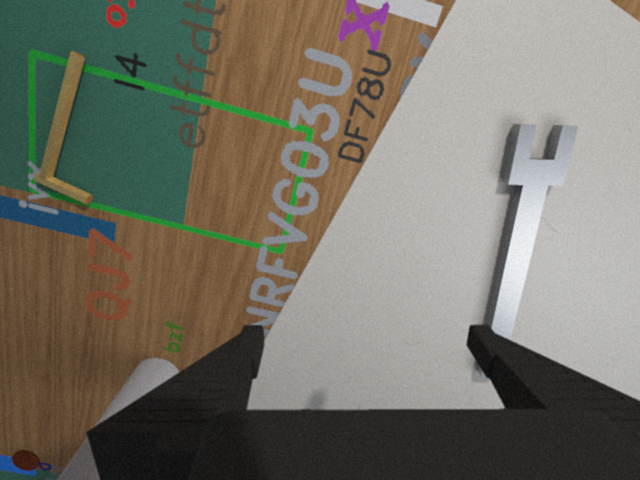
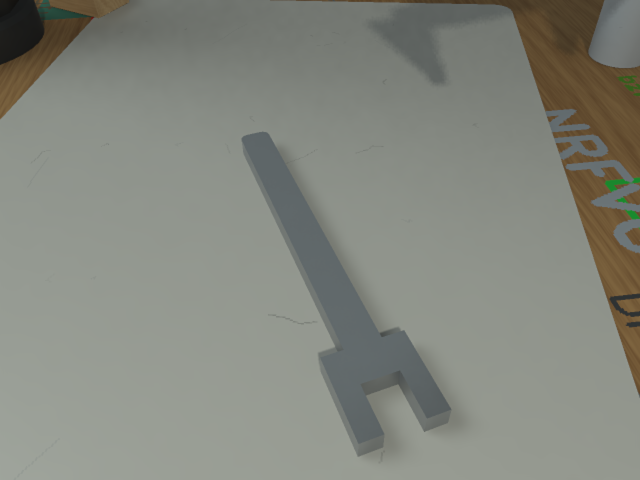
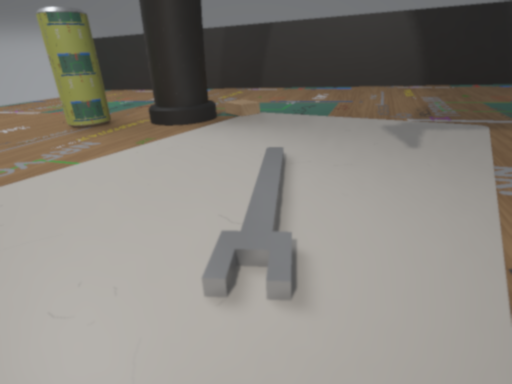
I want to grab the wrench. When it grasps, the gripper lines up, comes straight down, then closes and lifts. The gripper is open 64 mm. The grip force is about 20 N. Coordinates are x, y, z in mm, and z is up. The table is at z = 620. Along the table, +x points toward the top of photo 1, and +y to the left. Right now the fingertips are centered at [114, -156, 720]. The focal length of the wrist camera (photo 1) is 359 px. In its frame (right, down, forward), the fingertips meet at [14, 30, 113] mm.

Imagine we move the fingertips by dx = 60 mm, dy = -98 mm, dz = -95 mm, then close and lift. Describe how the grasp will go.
It's held firmly, and lifts cleanly.

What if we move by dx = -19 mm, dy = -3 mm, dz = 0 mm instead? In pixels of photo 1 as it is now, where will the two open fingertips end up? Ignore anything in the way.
[275, 382] and [467, 382]

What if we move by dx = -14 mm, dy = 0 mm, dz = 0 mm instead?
[266, 371] and [461, 371]

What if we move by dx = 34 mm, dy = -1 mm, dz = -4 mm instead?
[263, 228] and [482, 227]

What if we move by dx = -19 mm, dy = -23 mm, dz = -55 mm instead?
[330, 300] and [464, 299]

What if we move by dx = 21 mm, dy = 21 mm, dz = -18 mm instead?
[208, 252] and [395, 251]

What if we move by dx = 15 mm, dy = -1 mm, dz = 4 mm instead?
[264, 299] and [483, 298]

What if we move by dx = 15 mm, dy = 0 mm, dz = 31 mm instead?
[240, 361] and [531, 361]
